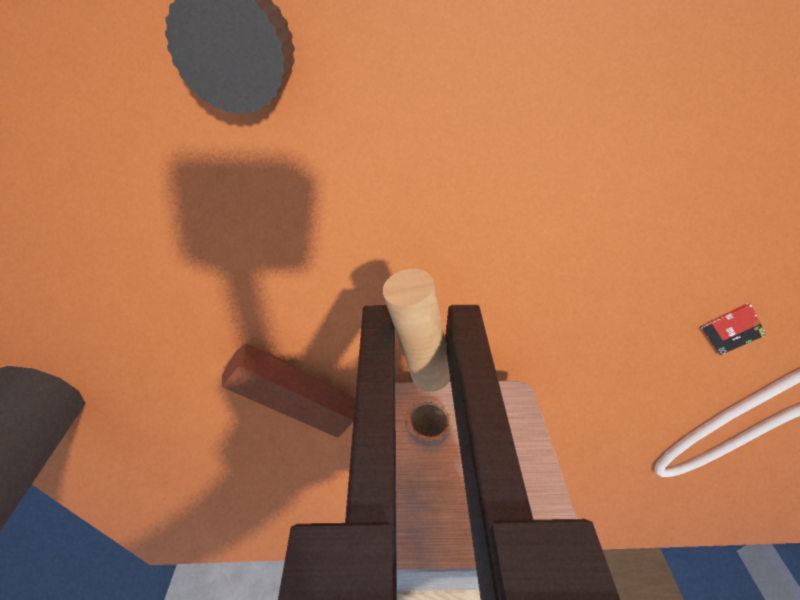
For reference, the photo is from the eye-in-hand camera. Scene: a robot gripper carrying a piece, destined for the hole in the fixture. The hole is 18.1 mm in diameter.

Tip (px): (431, 373)
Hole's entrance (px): (429, 418)
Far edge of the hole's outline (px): (430, 403)
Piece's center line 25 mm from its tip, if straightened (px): (435, 332)
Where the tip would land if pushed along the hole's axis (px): (427, 422)
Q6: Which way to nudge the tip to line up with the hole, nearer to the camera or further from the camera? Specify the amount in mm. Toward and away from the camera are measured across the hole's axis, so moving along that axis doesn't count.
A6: 2.3 mm further
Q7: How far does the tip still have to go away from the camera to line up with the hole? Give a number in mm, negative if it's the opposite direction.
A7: 2.3
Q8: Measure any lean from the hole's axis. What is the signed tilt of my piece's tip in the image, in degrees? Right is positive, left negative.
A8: 11°
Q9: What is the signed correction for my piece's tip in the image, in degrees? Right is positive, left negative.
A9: -11°
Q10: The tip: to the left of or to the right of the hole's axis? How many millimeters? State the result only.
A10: 0.6 mm left
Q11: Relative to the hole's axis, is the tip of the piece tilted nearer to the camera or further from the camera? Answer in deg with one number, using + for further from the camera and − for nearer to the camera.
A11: 7
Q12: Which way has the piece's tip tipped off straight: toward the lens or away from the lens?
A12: Away from the lens, by 7°.
